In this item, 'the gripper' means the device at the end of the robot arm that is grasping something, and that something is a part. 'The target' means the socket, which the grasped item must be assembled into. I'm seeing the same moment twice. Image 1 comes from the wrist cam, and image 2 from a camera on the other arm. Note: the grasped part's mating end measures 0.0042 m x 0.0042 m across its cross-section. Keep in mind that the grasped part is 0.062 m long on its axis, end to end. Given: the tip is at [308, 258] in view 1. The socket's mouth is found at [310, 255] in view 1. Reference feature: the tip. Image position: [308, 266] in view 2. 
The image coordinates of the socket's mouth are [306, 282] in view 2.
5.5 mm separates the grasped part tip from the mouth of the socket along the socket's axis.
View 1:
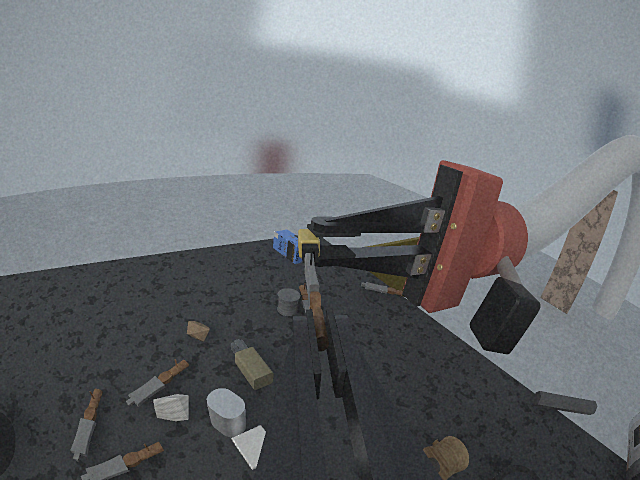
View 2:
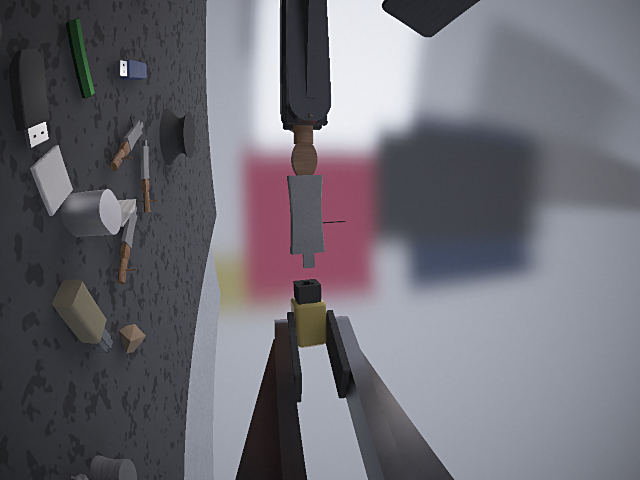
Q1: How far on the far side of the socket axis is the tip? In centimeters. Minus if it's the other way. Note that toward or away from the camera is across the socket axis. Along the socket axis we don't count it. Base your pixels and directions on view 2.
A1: 0.20
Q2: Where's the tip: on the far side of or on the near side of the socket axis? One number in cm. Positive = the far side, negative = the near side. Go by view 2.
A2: 0.20
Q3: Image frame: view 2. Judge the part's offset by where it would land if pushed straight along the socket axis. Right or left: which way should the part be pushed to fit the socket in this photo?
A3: It should be pushed to the left.
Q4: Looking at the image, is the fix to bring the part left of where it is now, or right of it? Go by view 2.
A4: The fix is to bring it left.
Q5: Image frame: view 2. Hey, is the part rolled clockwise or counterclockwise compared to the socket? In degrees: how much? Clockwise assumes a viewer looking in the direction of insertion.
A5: Unclear from this view: probably between 11 deg clockwise and 20 deg counterclockwise. A closer look or another angle would help.
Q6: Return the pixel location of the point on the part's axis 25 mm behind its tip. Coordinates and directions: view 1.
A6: [312, 285]
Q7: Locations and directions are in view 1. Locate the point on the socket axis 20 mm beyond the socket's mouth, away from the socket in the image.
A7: [313, 275]
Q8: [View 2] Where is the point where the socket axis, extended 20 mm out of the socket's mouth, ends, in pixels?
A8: [304, 228]
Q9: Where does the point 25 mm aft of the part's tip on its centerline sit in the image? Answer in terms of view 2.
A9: [305, 198]
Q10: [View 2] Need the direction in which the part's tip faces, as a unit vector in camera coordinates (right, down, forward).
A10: [0.03, 0.99, 0.14]
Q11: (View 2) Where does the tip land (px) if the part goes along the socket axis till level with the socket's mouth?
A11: [308, 281]
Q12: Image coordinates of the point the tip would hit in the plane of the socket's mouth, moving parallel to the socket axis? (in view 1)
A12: [307, 253]
